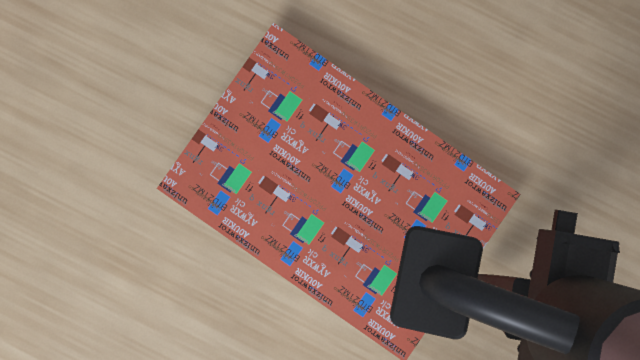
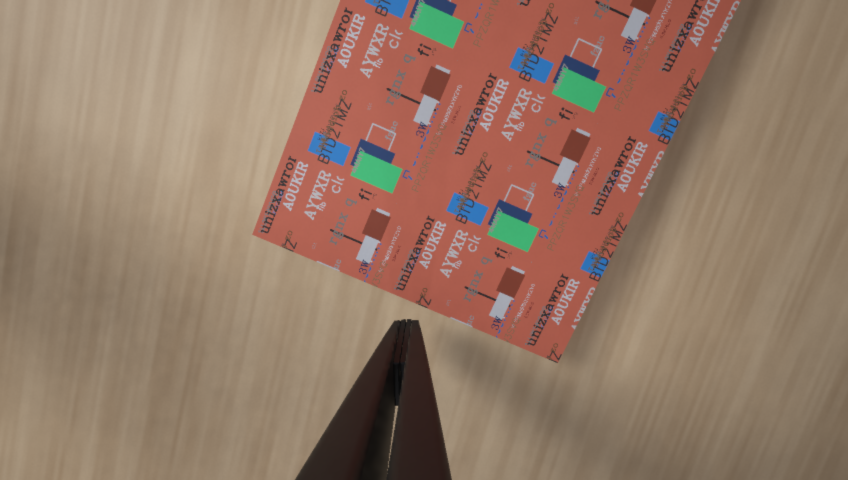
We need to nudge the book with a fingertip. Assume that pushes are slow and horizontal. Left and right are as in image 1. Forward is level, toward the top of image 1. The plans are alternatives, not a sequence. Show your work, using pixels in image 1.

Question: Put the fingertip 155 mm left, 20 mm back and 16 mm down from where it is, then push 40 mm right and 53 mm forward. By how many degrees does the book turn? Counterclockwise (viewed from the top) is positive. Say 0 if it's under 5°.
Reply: Center of mass: (338, 191)
Path: (243, 311) to (304, 230)
Looking along the push, its line passes 2 mm left of the center of mass.
That leaves almost no lever to turn it.
Answer: 0

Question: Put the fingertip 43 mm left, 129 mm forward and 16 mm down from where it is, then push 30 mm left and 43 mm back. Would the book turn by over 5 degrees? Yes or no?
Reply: Center of mass: (338, 191)
Path: (413, 83) to (367, 149)
The line of the push goes through the center of mass.
That leaves almost no lever to turn it.
Answer: No
